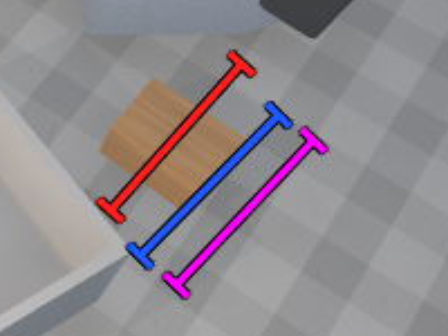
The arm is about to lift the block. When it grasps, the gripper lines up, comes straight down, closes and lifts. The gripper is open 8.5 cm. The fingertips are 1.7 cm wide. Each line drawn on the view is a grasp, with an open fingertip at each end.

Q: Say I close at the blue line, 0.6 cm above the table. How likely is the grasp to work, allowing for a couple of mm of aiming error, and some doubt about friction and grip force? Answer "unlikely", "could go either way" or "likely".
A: likely
